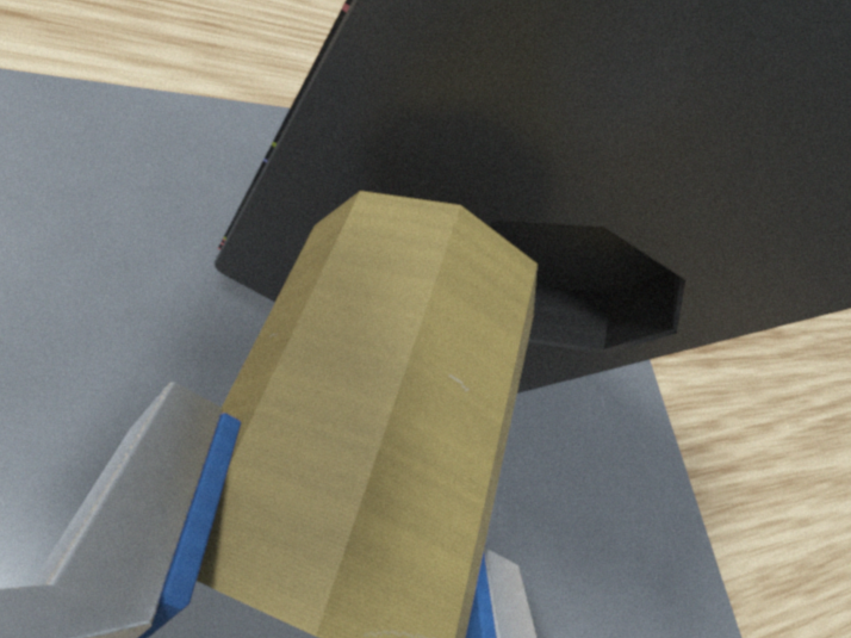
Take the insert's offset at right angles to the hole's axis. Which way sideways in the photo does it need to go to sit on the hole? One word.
right
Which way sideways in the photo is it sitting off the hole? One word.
left
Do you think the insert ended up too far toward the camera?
Yes
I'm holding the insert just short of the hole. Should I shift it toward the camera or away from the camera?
I should shift it away from the camera.
